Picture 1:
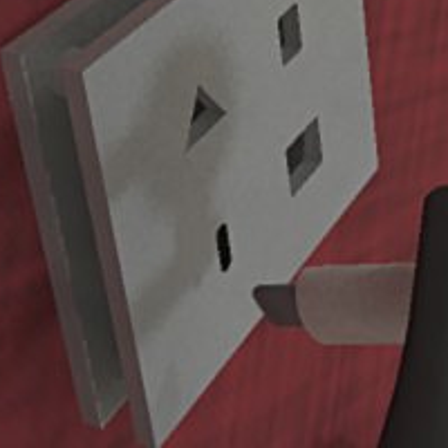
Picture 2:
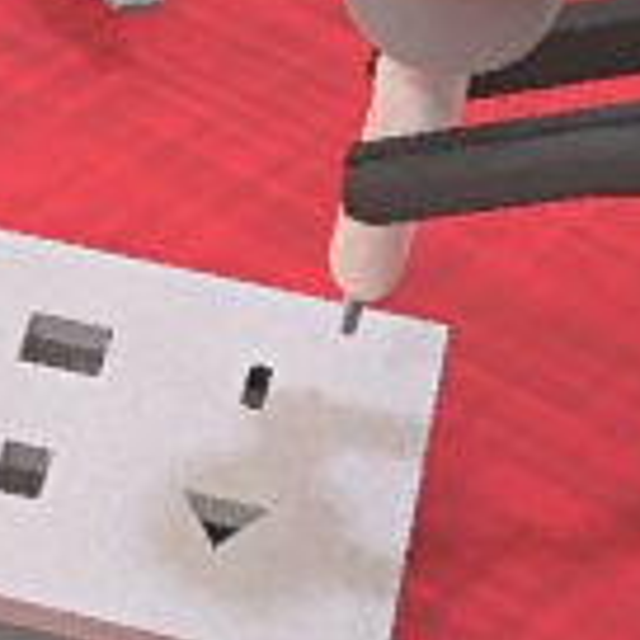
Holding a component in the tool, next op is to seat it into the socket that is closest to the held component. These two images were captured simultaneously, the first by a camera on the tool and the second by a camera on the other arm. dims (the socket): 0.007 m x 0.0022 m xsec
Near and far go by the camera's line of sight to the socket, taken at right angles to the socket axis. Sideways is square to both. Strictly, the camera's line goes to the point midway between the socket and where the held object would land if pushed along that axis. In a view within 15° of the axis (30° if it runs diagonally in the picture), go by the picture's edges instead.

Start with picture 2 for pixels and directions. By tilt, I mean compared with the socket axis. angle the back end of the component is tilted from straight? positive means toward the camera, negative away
+19°
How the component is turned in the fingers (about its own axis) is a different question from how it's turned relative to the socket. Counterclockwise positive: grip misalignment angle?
+7°
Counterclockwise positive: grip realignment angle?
-7°
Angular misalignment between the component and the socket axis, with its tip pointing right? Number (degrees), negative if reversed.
1
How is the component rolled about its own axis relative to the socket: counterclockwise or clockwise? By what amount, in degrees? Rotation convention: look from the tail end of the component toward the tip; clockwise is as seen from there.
7 degrees counterclockwise
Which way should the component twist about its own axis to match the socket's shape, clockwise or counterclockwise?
clockwise
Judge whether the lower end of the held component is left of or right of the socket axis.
right
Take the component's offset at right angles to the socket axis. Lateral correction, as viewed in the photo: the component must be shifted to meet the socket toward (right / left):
Left
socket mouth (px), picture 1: (223,248)
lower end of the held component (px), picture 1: (263,305)
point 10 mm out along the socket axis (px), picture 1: (293,269)
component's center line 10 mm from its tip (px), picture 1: (332,304)
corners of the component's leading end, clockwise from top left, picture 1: (255,285), (276,317), (271,326), (250,293)
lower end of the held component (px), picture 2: (349,311)
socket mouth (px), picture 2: (256,386)
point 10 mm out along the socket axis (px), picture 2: (282,295)
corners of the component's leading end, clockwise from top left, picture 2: (345,286), (359,287), (354,336), (340,335)
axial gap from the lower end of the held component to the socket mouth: 9.9 mm
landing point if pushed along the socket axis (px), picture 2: (321,400)
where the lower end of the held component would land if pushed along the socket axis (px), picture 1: (193,282)
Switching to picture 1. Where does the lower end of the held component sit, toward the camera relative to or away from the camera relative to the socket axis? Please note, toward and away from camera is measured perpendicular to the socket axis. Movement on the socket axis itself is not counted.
toward
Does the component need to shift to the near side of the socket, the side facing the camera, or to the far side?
far
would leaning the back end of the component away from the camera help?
yes
